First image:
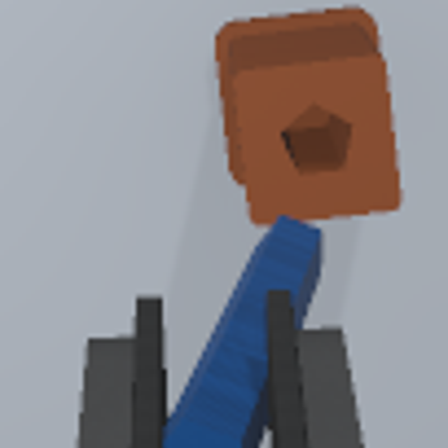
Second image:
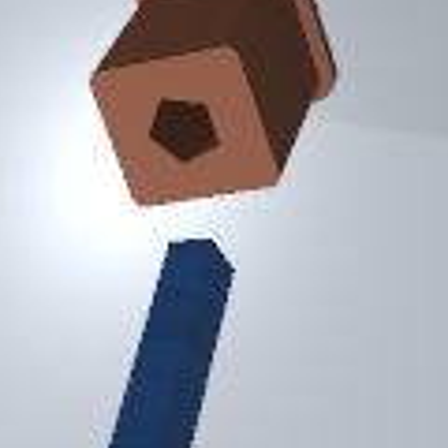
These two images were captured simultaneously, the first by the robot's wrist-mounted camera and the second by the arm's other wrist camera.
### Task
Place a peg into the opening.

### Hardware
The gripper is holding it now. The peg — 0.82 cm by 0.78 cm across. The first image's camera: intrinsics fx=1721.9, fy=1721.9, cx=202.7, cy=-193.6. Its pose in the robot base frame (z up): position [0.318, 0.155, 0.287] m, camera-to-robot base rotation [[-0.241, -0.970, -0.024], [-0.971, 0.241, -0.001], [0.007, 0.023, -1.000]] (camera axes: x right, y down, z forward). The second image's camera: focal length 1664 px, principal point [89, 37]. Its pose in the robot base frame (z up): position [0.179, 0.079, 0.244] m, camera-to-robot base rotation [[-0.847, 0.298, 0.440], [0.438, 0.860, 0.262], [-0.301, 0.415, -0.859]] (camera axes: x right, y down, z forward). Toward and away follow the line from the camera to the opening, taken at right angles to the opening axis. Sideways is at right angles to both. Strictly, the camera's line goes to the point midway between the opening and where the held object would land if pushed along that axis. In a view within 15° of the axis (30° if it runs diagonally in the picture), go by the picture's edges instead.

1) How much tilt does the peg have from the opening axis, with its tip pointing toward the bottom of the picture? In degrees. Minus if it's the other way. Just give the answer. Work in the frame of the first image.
-1
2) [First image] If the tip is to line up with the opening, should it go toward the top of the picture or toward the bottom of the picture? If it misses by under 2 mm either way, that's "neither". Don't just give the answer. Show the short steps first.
Tip at [292, 249], opening at [317, 141]
Gap along the axis ≈ 24.7 mm
Pushed straight in, it lands at [281, 196]
Its miss has a component of 55.5 px toward the bottom of the picture
Scale that way ≈ 7.62 px/mm
Offset = 55.5 / 7.62 = 7.3 mm
=> up
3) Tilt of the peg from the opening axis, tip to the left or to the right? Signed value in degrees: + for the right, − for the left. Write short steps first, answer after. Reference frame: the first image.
Tip at [292, 249]
50 mm back along its center line: [219, 418]
If it were straight, that would be at [325, 409]
The difference has a component of 104.9 px to the left
At about 11.42 px/mm, that's 104.9 / 11.42 = 9.2 mm
Its rear end leans asin(9.2 / 50) = 11° that way, so its tip points to the right
=> 11
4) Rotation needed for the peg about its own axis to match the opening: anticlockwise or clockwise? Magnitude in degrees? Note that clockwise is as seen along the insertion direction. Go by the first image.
clockwise, 11 degrees
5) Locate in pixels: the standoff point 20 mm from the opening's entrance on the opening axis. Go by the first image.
[329, 177]
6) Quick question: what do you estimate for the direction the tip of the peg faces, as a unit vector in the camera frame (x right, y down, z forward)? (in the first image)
[0.18, -0.04, 0.98]
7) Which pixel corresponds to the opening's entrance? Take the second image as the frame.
[183, 129]
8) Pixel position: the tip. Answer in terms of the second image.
[197, 262]
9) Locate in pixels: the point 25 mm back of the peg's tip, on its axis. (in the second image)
[153, 427]
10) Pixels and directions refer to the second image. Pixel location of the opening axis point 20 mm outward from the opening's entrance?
[140, 208]
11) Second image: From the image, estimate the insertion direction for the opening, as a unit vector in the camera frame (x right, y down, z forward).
[0.30, -0.41, 0.86]
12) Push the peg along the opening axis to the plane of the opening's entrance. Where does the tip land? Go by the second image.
[245, 159]
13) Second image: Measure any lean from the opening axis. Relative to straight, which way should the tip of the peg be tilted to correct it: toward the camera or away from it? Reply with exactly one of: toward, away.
away
